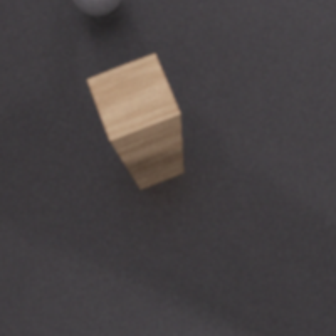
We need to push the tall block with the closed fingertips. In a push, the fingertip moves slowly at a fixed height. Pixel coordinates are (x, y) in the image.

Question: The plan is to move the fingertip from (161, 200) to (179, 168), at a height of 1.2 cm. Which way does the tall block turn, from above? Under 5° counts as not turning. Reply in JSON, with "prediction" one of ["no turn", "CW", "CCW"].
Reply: {"prediction": "CCW"}
